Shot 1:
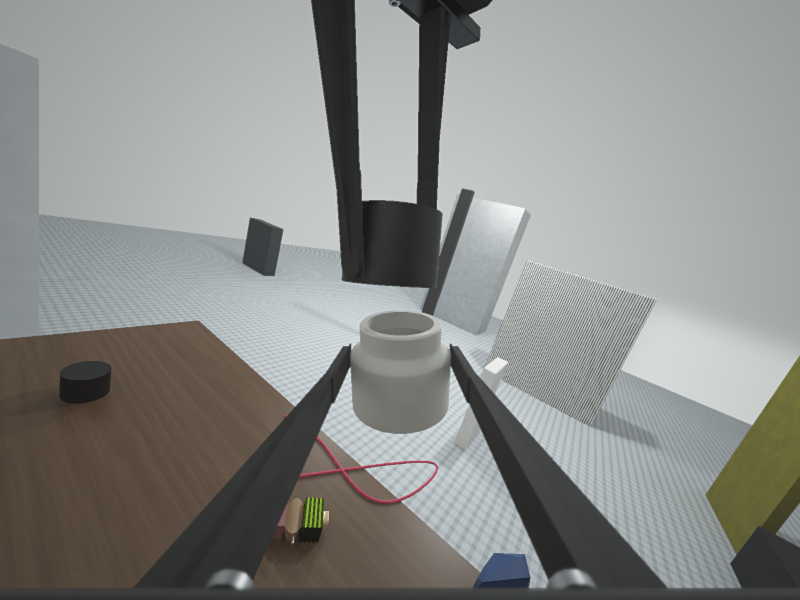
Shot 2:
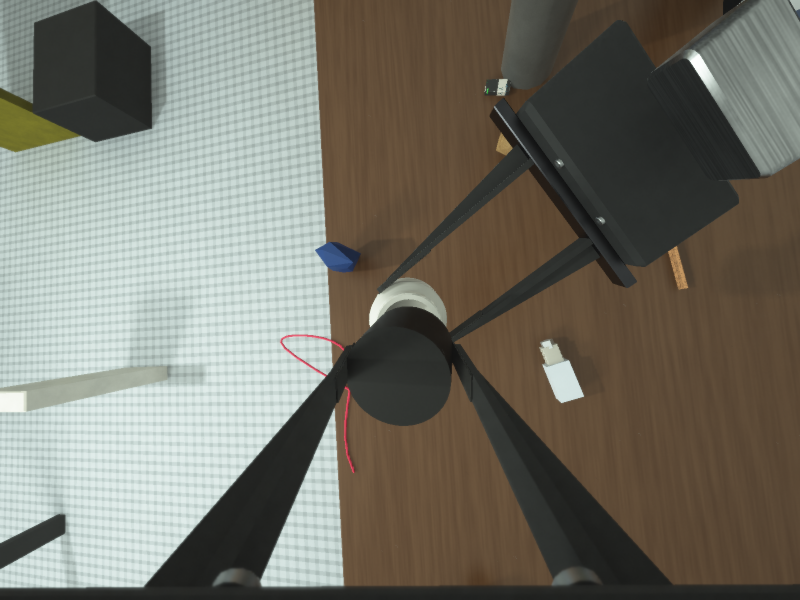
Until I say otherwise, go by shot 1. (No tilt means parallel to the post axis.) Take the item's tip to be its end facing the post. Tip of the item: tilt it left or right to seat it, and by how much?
Right by 4°

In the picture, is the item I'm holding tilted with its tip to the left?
Yes

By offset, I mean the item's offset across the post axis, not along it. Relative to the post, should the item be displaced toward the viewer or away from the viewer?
Toward the viewer

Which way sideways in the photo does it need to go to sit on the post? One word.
right

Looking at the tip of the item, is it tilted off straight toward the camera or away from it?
Toward

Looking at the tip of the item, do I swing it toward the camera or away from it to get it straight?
Away
